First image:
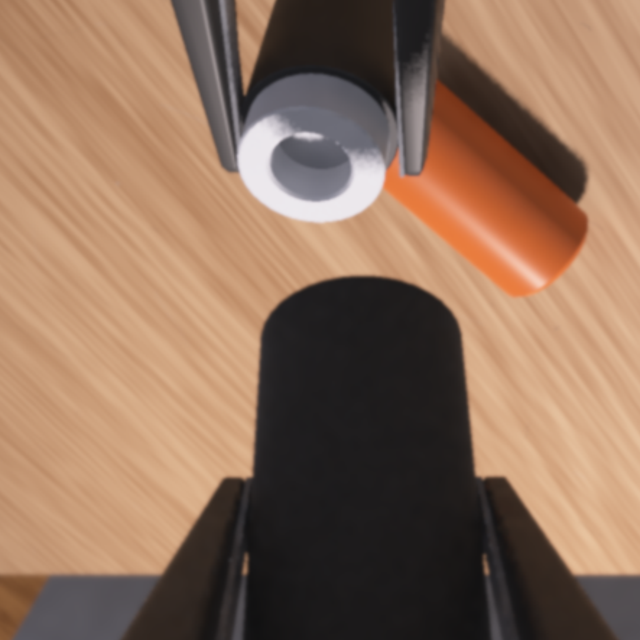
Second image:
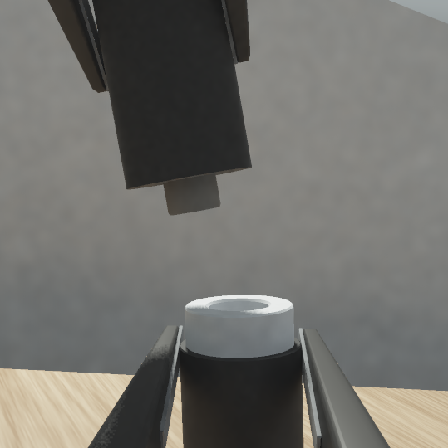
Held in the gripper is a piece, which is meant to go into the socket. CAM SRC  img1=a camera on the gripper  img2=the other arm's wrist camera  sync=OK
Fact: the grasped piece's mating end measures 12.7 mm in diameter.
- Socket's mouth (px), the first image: [309, 168]
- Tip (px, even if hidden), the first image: [359, 306]
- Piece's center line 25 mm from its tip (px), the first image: [362, 437]
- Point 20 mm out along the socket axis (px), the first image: [289, 253]
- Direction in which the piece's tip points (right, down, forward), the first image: [0.05, -0.74, 0.67]
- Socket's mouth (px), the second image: [238, 304]
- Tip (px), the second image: [194, 211]
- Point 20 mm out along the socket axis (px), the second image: [235, 215]
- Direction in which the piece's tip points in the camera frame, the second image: [0.17, 0.98, 0.06]
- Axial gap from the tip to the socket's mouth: 20.9 mm
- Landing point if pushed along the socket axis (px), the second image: [198, 296]
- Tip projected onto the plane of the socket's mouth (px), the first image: [375, 215]

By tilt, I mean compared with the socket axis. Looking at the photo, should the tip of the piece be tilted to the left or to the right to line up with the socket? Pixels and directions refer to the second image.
To the left.

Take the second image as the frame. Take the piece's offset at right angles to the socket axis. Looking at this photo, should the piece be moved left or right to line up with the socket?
It should be moved right.

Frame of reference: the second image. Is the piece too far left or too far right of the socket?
left

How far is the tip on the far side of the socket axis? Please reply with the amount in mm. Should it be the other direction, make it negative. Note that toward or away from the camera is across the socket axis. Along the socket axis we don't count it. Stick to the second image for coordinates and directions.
10.9

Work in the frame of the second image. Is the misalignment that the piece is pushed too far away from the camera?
Yes

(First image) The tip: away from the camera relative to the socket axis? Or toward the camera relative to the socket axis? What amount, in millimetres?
7.6 mm away
